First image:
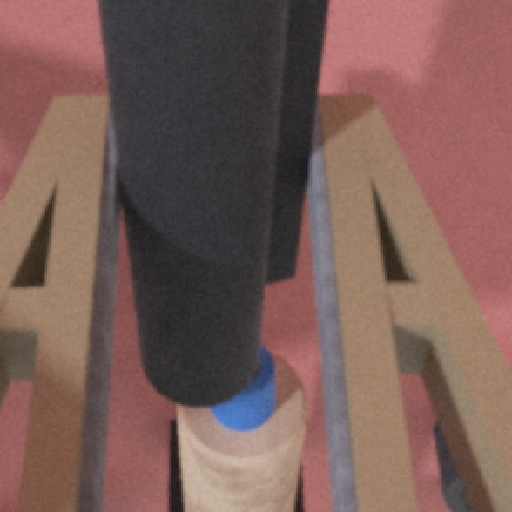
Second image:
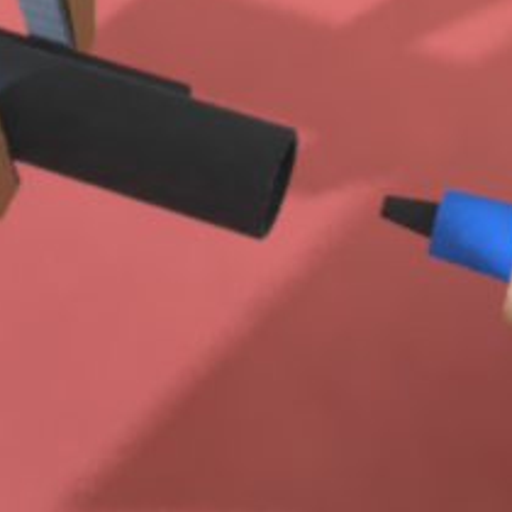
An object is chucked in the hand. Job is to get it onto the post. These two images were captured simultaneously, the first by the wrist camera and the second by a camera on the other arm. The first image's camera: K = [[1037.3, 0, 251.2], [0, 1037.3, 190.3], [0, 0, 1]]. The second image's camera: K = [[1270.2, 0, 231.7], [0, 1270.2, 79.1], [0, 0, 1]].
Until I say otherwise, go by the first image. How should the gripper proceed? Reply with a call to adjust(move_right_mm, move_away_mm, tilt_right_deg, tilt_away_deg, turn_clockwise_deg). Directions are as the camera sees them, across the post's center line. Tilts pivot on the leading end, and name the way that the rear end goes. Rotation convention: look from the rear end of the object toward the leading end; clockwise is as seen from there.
adjust(4.0, 6.0, 0, 2, 0)
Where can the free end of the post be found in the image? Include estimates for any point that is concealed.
[244, 341]
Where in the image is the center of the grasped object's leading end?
[200, 354]
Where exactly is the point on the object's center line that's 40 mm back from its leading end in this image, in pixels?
[193, 23]
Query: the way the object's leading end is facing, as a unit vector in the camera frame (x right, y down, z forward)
[-0.03, 0.59, 0.81]
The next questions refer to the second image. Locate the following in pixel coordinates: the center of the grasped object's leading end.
[280, 185]
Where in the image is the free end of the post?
[383, 205]
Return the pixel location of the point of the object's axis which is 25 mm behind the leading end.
[23, 104]
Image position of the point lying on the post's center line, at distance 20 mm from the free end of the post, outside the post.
[180, 147]
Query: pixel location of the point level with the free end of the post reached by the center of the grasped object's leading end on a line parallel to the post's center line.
[372, 212]
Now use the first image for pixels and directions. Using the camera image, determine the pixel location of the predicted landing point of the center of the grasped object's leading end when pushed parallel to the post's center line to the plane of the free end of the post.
[201, 398]
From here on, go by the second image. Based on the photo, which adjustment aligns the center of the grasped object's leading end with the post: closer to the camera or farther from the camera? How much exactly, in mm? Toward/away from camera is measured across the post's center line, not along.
Farther, 7.2 mm
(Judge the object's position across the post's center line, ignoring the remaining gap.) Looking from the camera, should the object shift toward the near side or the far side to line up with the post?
Far side
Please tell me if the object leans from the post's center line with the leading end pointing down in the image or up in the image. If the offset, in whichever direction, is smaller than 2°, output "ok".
ok
